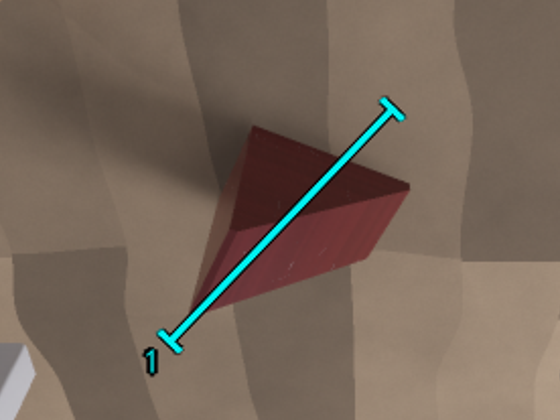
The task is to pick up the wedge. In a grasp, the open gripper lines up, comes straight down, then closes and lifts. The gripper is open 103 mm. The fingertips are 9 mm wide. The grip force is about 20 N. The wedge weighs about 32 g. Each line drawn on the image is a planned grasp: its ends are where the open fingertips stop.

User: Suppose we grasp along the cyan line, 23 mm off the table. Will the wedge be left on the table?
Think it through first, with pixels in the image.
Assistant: Open fingertips: (170, 341) and (392, 109)
Way in: clear.
The fingers overlap it by 17 mm from their tips.
Width at the pads: 31 mm
Once gripped, the pads press on it about 10° from head-on.
Weight: about 32 g
Center of mass: (286, 217), 4 mm horizontally from the middle of where it's gripped
The pads can hold that.
Answer: No.
